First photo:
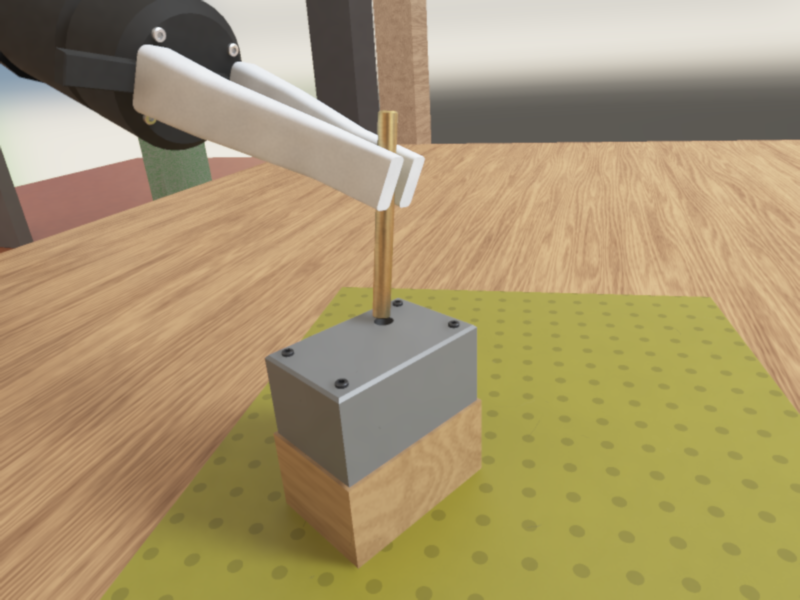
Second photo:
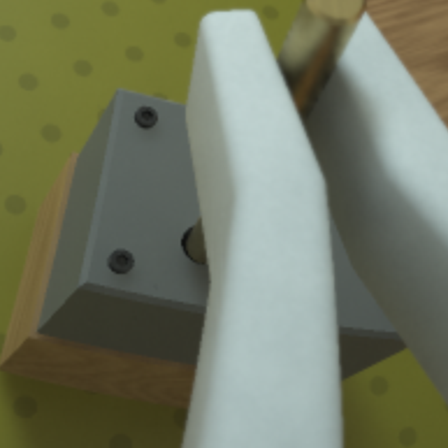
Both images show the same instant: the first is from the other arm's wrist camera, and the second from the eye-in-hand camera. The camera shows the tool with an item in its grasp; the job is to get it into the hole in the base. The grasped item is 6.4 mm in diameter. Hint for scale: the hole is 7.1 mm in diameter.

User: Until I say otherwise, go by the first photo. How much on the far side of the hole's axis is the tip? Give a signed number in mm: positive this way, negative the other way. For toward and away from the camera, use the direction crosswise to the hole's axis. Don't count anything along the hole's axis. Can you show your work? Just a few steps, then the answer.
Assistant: The first photo: tip at (381,316), hole at (383,321)
The second photo: tip at (205,246), hole at (202,244)
Let g be the gap along the axis, d the offset away from the first photo's camera, and s the offset to the right in the first photo
s ≈ -0.8 mm
In the first photo it looks 1.6 mm out along the axis: 0.9 g + 0.44 d = 1.6
In the second photo it looks 0.1 mm out along the axis: 0.49 g - 0.87 d + 0.07 s = 0.1
Solving: g = 1.5 mm, d = 0.6 mm
Answer: 0.6
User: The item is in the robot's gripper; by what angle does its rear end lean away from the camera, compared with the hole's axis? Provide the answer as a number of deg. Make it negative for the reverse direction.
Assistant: 7
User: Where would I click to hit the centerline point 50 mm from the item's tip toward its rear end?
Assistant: (386,171)
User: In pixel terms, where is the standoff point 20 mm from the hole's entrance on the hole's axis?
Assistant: (379,267)
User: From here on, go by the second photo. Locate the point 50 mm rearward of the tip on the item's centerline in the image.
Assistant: (291,92)
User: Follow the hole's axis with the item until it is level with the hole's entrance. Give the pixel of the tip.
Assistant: (202,249)
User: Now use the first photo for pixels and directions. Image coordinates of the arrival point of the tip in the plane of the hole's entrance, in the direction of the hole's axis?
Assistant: (381,320)
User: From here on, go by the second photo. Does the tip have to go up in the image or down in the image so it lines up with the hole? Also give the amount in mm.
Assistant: Up, 1.0 mm
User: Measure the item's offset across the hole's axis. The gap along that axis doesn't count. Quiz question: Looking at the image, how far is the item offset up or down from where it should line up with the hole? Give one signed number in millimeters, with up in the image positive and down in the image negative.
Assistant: -1.0 mm
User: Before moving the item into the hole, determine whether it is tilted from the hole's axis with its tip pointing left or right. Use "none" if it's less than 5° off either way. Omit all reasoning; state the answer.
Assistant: Right
